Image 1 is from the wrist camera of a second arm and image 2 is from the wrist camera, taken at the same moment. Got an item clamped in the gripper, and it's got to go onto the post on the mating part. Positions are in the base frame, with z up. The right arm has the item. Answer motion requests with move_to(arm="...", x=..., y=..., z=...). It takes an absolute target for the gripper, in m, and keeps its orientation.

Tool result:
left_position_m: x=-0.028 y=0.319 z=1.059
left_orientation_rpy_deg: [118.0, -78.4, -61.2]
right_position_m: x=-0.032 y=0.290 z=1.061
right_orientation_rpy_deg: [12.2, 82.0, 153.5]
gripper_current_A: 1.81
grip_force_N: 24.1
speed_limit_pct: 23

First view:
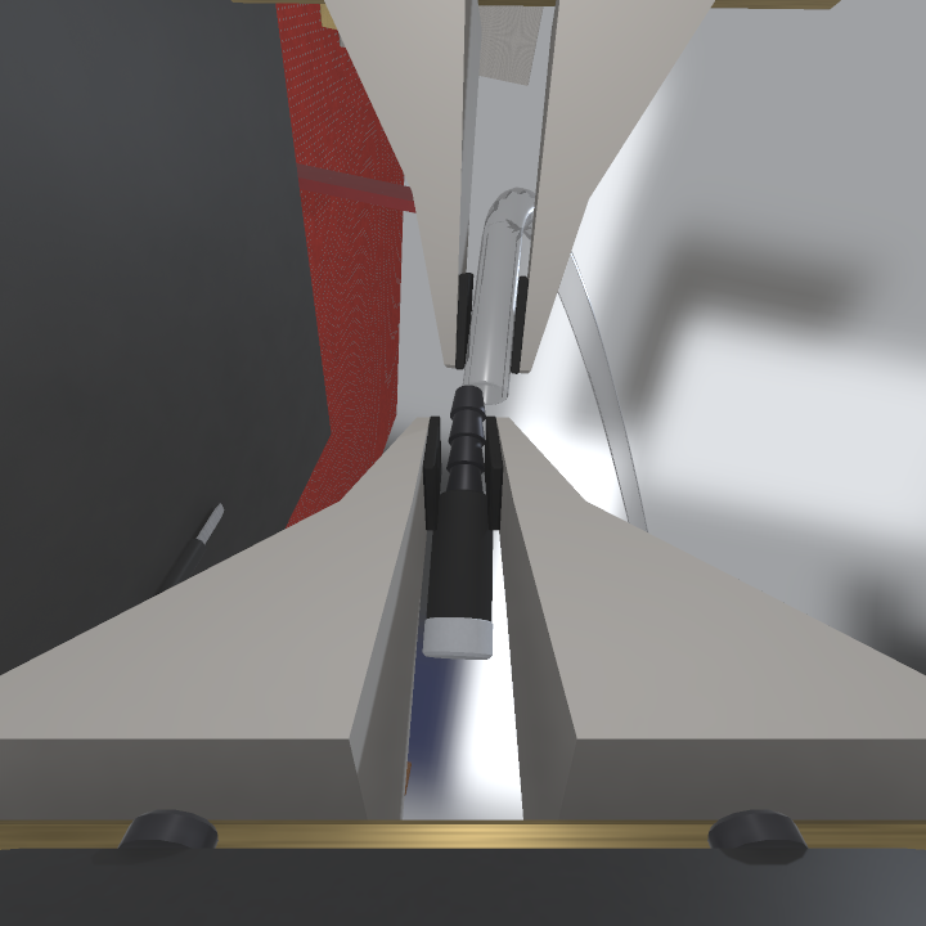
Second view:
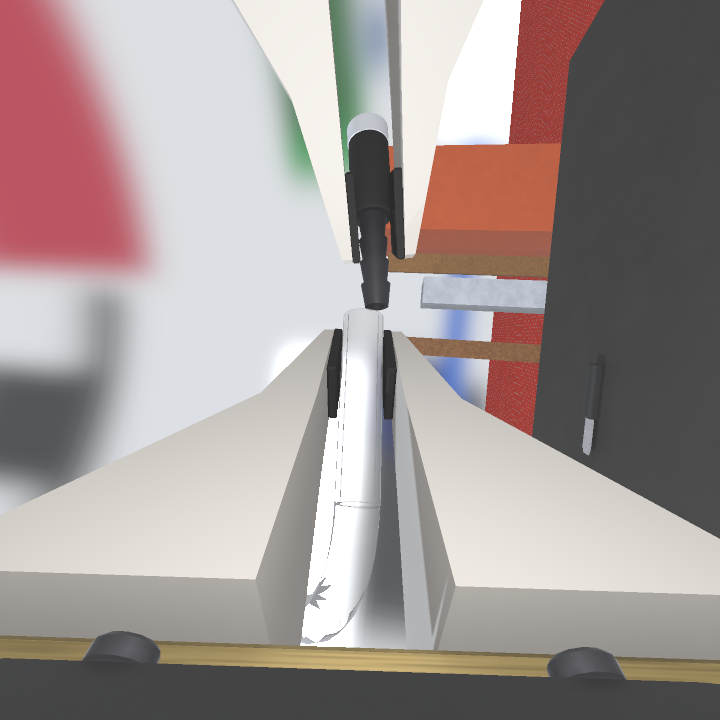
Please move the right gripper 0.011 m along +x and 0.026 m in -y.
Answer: move_to(arm="right", x=-0.021, y=0.264, z=1.061)
